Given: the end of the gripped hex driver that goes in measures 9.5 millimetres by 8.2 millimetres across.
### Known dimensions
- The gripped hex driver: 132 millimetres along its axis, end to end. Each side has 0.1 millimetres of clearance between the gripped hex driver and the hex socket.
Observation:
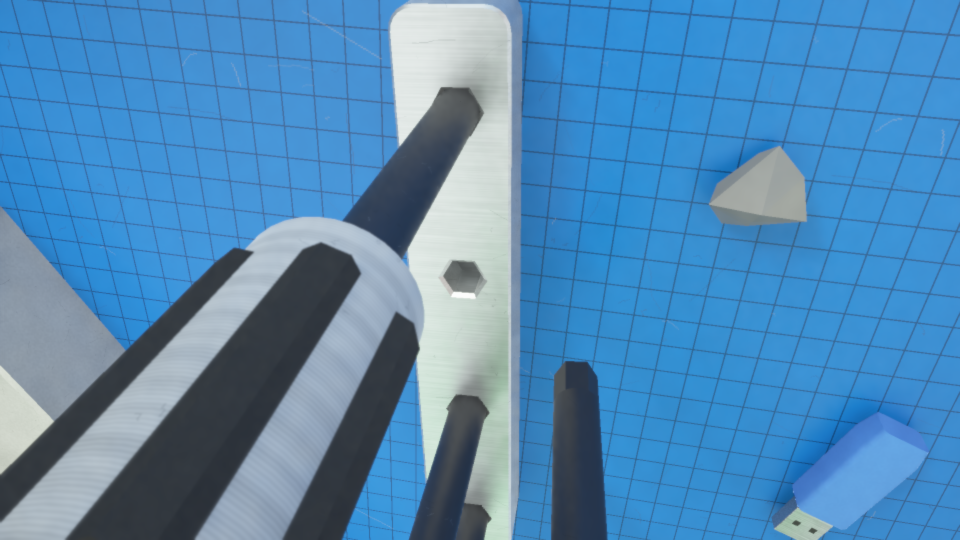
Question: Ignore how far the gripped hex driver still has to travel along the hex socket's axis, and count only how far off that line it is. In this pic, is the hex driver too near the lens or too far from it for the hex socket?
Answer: Too far
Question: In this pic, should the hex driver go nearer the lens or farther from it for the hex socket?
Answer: Nearer
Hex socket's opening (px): [462, 279]
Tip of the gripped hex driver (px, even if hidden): [575, 374]
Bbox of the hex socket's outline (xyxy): [443, 262, 482, 295]
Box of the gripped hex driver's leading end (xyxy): [558, 361, 593, 387]
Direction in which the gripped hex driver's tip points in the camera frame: [0.10, -0.52, 0.85]
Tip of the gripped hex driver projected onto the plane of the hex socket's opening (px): [578, 340]
